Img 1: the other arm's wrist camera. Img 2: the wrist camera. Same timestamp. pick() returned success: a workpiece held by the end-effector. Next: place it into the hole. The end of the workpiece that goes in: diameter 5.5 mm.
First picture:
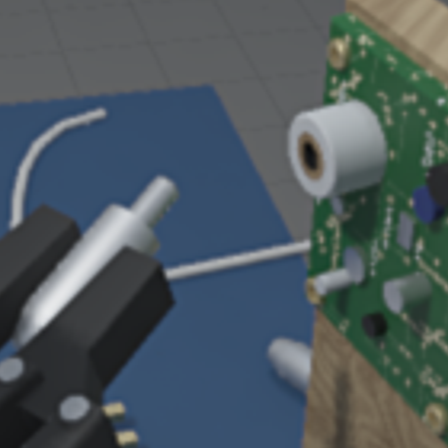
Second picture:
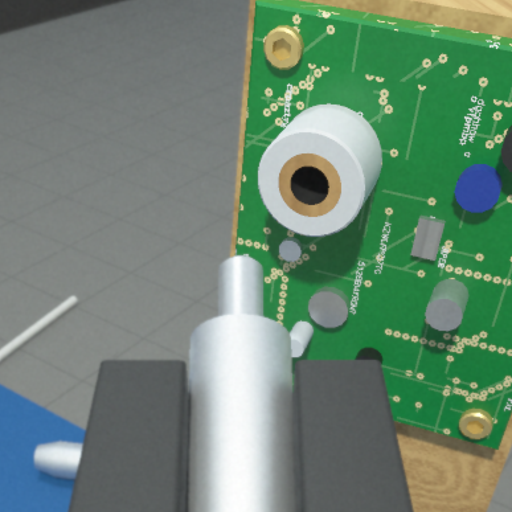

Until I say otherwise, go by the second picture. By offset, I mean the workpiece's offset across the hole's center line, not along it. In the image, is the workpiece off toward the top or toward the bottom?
Top

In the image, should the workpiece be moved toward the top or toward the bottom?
Bottom

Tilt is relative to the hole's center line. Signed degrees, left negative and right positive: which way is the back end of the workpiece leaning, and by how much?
+18°

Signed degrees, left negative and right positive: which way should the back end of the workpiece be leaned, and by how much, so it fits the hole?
-18°

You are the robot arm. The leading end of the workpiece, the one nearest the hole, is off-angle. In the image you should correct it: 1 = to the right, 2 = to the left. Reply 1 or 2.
1

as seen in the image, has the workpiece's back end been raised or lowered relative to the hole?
it's been lowered.

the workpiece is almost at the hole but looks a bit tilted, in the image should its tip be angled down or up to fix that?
its tip should be angled down.

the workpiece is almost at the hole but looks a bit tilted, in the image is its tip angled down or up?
its tip is angled up.
